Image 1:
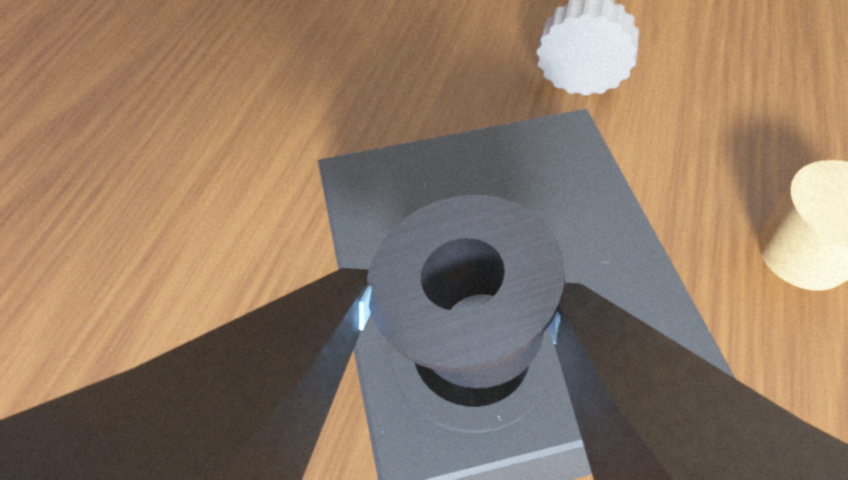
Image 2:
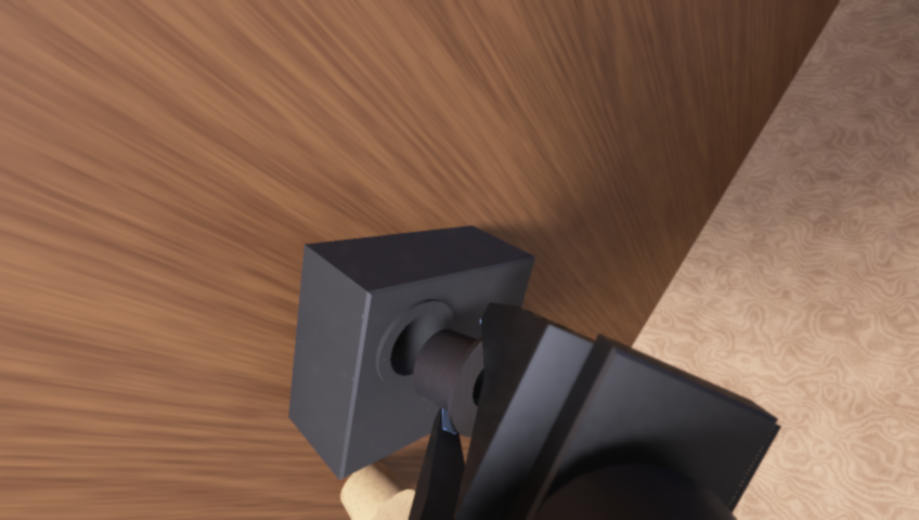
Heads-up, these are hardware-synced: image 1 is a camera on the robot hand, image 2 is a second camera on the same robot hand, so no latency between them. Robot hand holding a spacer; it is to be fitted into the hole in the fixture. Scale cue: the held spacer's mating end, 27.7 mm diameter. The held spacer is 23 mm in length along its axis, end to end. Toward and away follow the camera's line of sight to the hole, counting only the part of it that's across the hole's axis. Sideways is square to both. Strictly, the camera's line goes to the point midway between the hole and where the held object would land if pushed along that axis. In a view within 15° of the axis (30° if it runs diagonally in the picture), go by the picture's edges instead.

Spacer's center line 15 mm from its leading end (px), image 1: [468, 293]
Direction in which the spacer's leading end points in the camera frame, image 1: [0.23, 0.55, 0.80]
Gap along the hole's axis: 12.7 mm
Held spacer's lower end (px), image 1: [479, 326]
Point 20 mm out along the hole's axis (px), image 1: [476, 310]
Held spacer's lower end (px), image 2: [438, 364]
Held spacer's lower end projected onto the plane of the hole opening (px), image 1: [476, 349]
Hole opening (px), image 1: [471, 348]
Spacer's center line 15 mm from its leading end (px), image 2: [469, 377]

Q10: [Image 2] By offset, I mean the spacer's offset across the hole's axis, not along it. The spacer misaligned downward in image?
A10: Yes
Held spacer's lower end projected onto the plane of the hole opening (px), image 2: [417, 347]
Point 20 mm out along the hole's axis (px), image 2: [453, 371]

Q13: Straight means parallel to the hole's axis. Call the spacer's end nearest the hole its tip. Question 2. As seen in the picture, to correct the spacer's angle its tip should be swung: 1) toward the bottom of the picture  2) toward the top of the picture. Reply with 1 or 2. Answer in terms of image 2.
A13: 2
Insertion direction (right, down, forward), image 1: [0.02, 0.54, 0.84]
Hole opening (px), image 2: [418, 344]

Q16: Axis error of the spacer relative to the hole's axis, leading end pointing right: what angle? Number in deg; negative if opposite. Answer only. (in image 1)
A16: 12

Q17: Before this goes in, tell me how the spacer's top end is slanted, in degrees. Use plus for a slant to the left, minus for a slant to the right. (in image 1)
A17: +12°
